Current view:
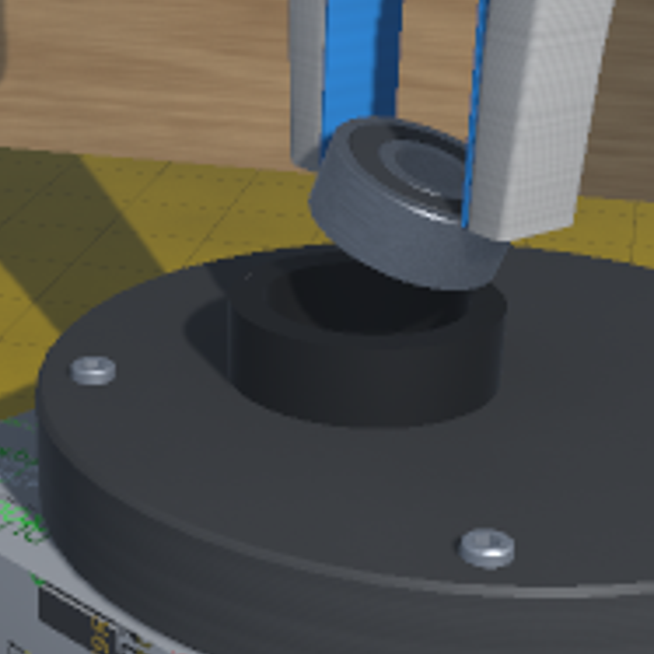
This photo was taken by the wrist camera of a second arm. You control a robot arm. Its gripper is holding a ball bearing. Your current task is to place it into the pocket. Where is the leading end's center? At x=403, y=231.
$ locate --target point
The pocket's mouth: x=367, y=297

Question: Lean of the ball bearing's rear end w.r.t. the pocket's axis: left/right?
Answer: right
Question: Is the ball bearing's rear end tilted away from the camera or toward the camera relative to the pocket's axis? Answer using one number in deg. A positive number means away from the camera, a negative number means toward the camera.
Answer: -9
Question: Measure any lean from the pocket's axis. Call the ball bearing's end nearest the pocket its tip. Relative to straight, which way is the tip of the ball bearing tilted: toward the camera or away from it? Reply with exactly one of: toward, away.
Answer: away
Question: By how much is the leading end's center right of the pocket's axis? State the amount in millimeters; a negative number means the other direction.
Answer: 4.3
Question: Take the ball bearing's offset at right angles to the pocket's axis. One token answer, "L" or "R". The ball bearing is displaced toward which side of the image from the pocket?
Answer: R
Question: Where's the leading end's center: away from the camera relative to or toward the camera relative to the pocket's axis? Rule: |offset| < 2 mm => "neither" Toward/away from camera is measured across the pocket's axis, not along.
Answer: away
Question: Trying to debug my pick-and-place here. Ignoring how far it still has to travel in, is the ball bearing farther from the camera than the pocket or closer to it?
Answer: Farther
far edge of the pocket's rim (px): x=369, y=263
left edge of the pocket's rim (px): x=263, y=291
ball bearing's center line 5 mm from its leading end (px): x=417, y=200
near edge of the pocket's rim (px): x=363, y=334
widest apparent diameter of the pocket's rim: 207 px
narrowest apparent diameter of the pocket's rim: 72 px
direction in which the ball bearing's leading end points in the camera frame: [-0.31, 0.76, 0.57]
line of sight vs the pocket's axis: 70°
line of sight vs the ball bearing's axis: 65°
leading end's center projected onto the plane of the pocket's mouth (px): x=400, y=284
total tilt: 20°
